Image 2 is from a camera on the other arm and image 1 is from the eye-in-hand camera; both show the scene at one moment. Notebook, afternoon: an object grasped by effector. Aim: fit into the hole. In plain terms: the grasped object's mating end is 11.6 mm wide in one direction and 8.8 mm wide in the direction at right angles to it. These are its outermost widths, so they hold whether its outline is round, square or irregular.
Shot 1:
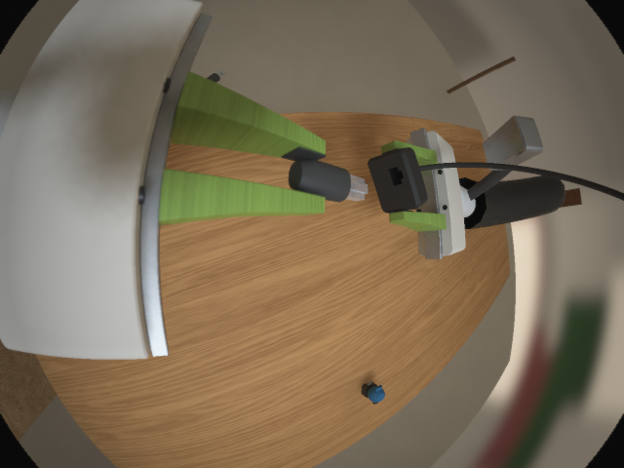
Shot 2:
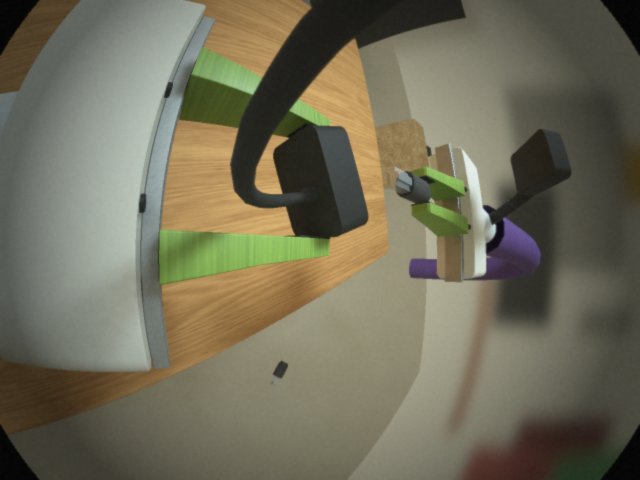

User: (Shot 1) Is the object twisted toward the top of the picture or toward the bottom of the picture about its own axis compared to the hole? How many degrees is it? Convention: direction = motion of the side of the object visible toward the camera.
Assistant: 3.7 degrees down

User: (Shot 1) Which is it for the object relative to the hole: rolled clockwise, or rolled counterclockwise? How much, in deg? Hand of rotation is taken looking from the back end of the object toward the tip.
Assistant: 3.7 degrees clockwise

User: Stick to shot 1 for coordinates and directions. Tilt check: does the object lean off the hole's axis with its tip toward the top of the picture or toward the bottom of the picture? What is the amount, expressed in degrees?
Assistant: 23.2 degrees down
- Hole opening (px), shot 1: [395, 176]
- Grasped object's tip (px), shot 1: [360, 190]
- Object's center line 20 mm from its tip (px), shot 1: [333, 183]
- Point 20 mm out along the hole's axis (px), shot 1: [380, 182]
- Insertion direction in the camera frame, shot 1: [0.73, -0.37, 0.57]
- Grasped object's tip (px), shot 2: [390, 176]
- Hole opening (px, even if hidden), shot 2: [343, 187]
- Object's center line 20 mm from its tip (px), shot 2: [408, 186]
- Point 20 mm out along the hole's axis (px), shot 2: [370, 181]
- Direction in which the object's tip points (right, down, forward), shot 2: [-0.79, -0.09, -0.60]
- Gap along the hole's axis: 41.0 mm
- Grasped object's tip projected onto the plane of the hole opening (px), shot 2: [342, 187]
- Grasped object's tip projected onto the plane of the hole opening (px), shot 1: [394, 176]
